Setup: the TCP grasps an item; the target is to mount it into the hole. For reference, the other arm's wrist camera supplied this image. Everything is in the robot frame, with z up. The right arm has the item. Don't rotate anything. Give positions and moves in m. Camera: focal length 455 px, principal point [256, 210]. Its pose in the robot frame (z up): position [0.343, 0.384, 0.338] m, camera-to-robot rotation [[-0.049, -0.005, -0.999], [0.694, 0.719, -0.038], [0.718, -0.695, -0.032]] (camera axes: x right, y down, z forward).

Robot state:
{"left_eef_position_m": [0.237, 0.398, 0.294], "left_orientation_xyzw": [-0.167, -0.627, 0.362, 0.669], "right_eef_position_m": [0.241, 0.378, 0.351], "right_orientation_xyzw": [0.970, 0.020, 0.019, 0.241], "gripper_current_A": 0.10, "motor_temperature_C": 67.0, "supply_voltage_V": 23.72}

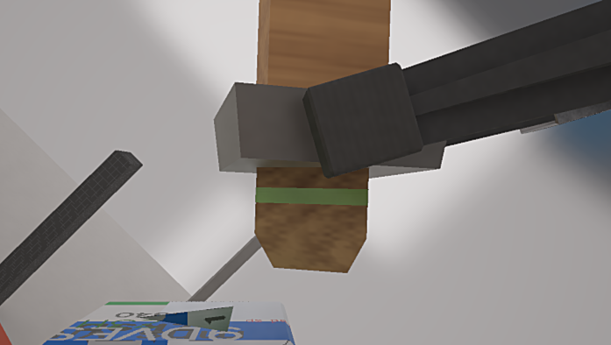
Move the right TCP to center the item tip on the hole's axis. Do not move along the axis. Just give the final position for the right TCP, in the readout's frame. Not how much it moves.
[0.242, 0.360, 0.333]
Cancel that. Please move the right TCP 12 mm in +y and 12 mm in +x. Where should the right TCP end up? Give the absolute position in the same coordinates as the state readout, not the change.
[0.253, 0.390, 0.351]
